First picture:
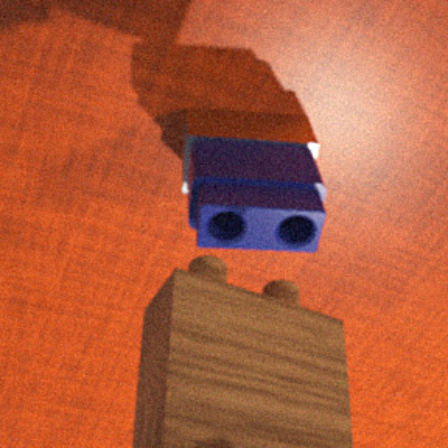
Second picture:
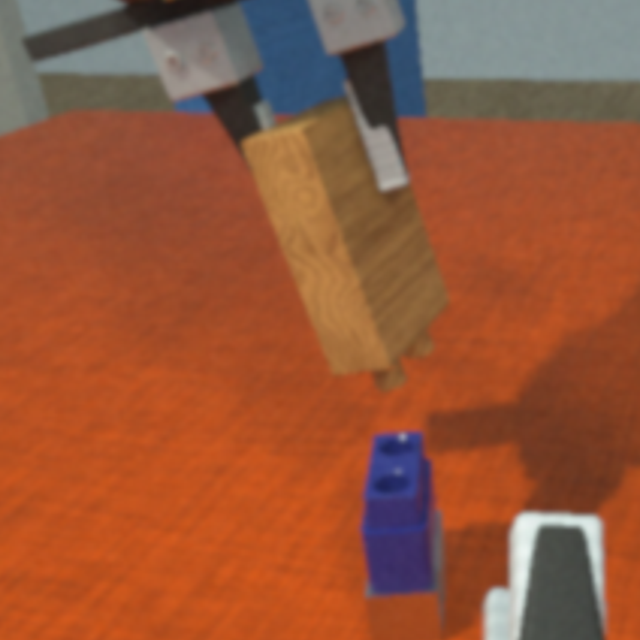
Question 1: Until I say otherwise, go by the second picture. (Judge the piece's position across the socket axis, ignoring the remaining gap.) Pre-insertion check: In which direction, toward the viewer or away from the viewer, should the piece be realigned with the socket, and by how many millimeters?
Toward the viewer, 6.8 mm
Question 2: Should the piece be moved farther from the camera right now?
No
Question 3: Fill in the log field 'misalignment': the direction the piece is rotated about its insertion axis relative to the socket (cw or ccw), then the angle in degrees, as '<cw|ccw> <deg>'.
cw 21
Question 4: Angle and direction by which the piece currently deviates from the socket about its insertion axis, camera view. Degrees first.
21° clockwise
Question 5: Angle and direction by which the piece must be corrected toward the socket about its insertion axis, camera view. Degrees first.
21° counterclockwise
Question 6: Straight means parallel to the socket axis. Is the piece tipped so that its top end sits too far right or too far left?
left
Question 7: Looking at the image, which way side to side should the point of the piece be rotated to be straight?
Left
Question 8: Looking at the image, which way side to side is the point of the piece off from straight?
Right
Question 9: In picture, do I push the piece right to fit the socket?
No
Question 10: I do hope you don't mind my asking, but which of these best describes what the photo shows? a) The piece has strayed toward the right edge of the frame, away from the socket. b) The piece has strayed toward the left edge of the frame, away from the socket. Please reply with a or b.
a
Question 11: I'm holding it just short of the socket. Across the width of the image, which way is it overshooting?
To the right.
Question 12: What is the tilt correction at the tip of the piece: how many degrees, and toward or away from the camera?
5° away from the camera
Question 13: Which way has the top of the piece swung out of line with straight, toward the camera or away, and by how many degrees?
Away from the camera, 5°
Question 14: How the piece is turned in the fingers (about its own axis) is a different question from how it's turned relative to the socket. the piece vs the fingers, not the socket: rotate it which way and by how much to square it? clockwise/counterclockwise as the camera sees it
counterclockwise, 21°
